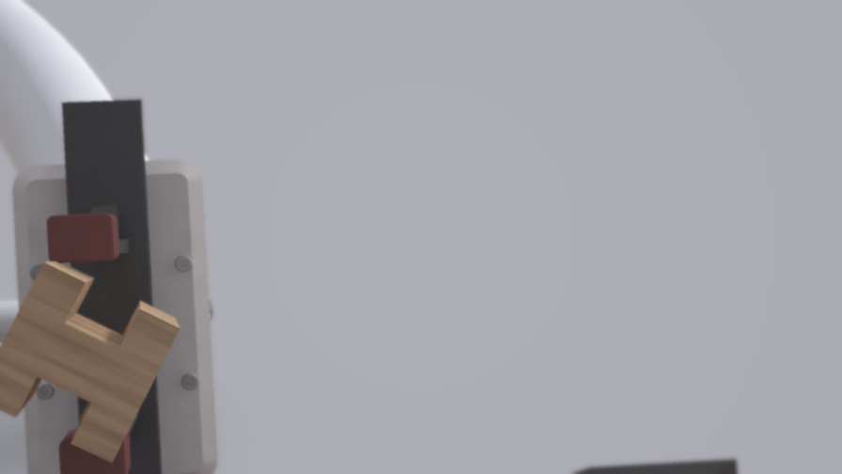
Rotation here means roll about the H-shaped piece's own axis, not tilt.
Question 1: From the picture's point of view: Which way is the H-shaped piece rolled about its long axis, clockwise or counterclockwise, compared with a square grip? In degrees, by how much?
Clockwise, 30°
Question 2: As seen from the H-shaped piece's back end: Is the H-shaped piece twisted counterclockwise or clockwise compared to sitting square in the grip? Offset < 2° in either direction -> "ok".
Counterclockwise
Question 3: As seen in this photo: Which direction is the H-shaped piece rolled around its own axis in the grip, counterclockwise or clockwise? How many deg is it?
Clockwise, 30°
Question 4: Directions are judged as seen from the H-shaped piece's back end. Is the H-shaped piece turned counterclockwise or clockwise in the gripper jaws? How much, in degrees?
Counterclockwise, 30°
